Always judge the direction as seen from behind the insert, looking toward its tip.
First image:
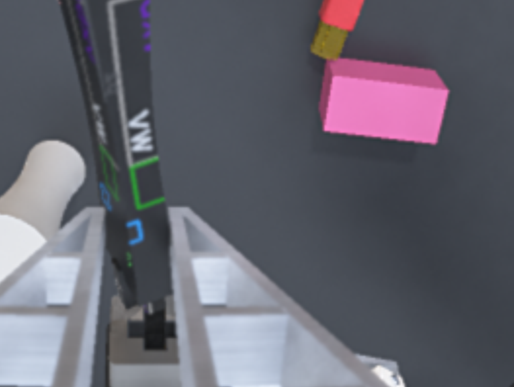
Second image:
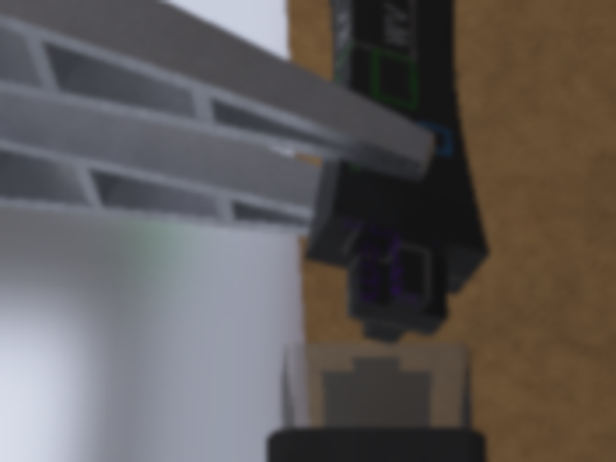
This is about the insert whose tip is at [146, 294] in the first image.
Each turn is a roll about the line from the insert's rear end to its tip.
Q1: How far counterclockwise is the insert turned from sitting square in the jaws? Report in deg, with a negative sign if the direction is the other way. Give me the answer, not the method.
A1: 23
